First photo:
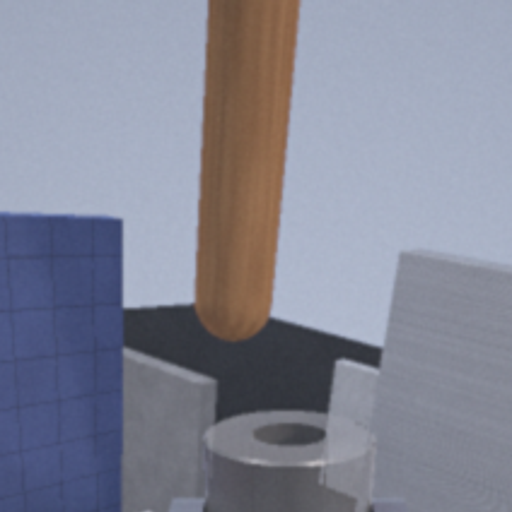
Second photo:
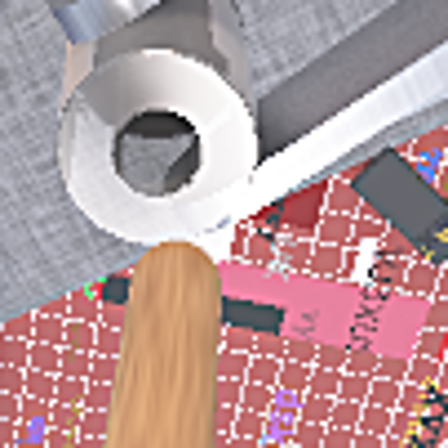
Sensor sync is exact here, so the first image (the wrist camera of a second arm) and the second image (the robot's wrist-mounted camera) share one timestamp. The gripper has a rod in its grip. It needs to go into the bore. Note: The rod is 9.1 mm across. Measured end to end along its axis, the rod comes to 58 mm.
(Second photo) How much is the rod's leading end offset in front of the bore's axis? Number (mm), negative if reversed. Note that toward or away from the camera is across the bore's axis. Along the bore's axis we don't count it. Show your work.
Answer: The second photo: leading end at (178,267), bore at (156,154)
The first photo: leading end at (230,339), bore at (289,434)
Let g be the gap along the axis, d the offset away from the second photo's camera, and s the offset to the right in the second photo
s ≈ 2.0 mm
In the second photo it looks 11.0 mm out along the axis: 0.41 g + 0.91 d - 0.02 s = 11.0
In the first photo it looks 11.0 mm out along the axis: 0.95 g + 0.14 d - 0.26 s = 11.0
Solving: g = 11.1 mm, d = 7.1 mm
So: -7.1
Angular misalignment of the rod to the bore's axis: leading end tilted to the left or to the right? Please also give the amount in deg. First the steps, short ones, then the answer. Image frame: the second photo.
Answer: Leading end at (178,267)
30 mm back along its center line: (161,420)
If it were straight, that would be at (182,443)
The difference has a component of 20.6 px to the left
At about 11.83 px/mm, that's 20.6 / 11.83 = 1.7 mm
Its rear end leans asin(1.7 / 30) = 3° that way, so its leading end points to the right
So: right, 3 degrees
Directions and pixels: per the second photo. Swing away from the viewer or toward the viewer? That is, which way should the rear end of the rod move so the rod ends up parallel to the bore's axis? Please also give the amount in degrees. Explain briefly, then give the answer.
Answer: If it were straight, the rod would be seen about 29° from end-on
It's seen about 24° from end-on
Its rear end leans 29 - 24 = 5° toward the viewer, so its leading end points away from the viewer
So: away, 5 degrees
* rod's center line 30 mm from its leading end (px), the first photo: (252,31)
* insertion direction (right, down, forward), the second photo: [0.01, -0.66, 0.75]
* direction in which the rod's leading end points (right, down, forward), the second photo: [0.07, -0.60, 0.79]
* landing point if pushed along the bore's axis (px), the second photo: (176,216)
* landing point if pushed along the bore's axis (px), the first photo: (232,429)
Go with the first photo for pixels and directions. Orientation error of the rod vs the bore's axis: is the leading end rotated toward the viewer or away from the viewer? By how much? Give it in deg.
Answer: toward, 1 degree
